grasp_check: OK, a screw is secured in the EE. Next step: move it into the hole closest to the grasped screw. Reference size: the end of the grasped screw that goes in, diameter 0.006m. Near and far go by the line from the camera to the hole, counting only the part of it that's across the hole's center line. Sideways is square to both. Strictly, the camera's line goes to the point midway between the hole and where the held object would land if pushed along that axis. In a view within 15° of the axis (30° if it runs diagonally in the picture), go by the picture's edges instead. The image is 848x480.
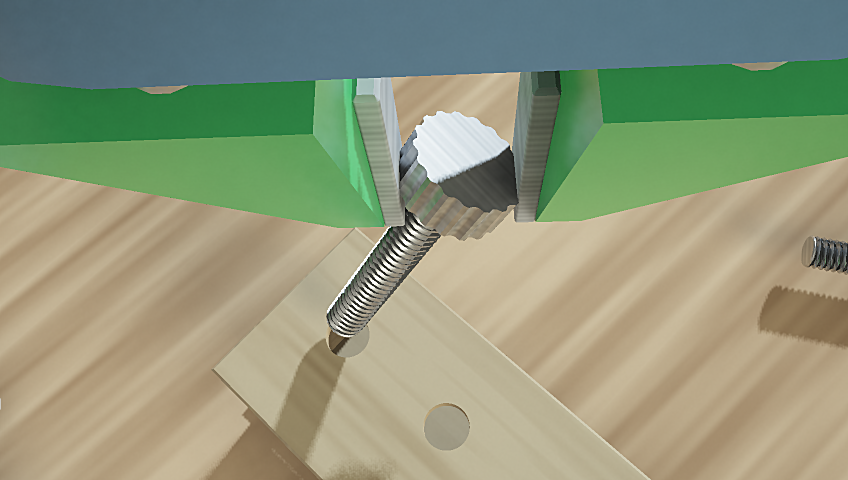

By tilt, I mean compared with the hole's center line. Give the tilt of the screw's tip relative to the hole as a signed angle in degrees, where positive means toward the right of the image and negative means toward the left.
-33°
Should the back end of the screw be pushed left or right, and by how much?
Left, 33°
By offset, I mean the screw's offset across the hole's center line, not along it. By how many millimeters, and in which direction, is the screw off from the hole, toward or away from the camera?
1.1 mm away from the camera
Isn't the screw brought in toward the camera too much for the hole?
No
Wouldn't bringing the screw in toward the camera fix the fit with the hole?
Yes
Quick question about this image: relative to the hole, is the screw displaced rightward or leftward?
It's displaced rightward.
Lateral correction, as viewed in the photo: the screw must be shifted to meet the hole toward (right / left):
Left
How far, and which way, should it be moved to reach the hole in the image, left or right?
0.7 mm left
